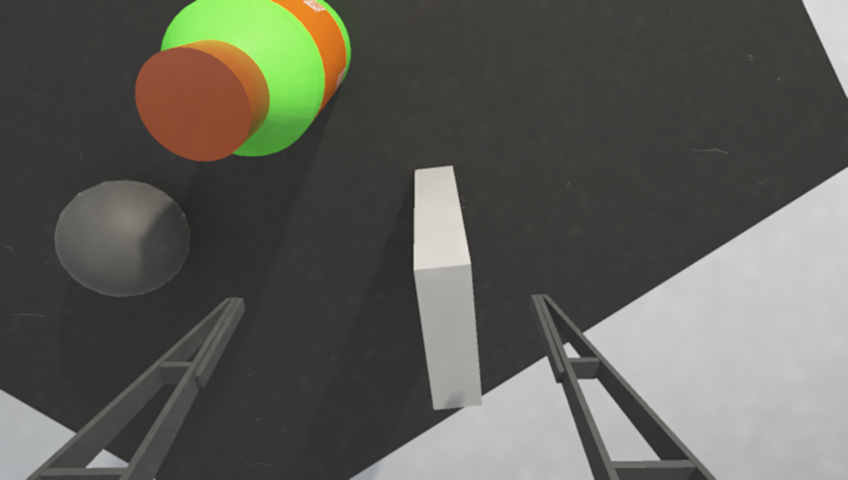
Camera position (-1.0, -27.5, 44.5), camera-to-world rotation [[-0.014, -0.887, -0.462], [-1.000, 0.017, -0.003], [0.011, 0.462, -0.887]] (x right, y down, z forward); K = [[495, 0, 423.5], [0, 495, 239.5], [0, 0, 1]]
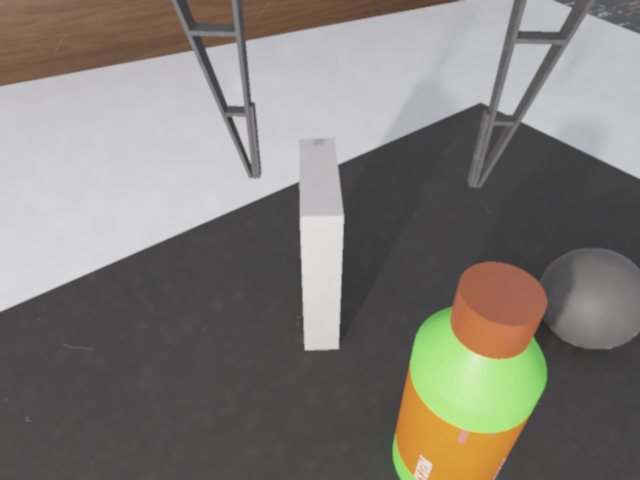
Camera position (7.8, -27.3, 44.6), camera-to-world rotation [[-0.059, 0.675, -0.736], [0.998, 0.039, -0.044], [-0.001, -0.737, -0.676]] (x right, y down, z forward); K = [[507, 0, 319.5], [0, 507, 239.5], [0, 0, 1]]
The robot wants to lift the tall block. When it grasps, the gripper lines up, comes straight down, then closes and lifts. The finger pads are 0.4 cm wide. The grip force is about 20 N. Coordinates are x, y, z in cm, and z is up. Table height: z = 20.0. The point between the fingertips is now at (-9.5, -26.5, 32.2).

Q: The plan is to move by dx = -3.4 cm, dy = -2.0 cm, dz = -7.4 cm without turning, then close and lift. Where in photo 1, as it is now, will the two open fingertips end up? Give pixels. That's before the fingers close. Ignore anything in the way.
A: (350, 271) and (535, 269)

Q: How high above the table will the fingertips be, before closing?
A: 4.7 cm

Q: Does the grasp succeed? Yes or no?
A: Yes

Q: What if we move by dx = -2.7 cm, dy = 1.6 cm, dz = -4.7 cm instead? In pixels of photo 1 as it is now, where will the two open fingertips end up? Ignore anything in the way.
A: (252, 292) and (462, 290)

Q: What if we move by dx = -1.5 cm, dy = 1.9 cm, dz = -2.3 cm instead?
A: (219, 302) and (460, 300)
